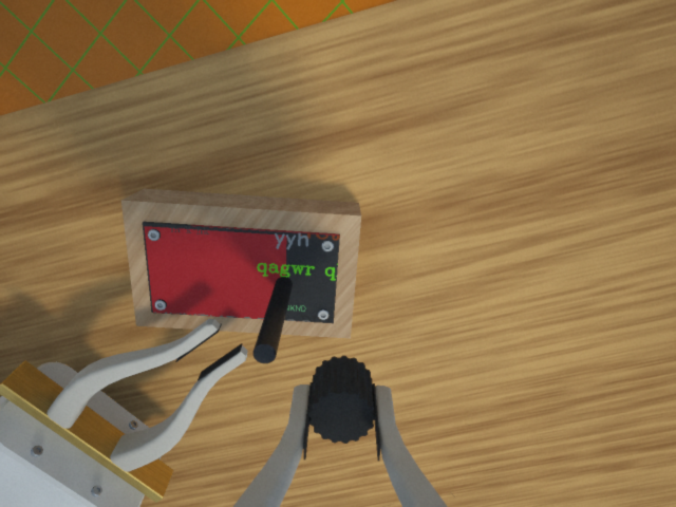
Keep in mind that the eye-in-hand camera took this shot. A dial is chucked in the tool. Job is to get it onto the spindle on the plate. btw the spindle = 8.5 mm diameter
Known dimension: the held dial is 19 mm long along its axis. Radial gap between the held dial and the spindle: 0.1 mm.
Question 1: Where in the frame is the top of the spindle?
(264, 355)
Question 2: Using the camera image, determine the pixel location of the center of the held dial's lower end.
(342, 380)
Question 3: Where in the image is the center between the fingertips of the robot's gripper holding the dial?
(342, 389)
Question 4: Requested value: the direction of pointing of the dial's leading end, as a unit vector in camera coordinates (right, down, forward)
[0.02, -0.38, 0.92]
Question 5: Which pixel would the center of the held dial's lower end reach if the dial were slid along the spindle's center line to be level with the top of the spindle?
(342, 375)
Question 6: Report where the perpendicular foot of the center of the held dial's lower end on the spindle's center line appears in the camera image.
(263, 359)
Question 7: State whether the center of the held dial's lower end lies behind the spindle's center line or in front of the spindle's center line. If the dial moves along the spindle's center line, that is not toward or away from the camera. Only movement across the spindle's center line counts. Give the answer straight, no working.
Behind
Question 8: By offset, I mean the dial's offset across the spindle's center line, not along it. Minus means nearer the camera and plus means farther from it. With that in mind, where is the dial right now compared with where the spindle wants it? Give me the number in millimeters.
+5 mm
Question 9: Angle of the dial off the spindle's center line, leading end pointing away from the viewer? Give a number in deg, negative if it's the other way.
-1
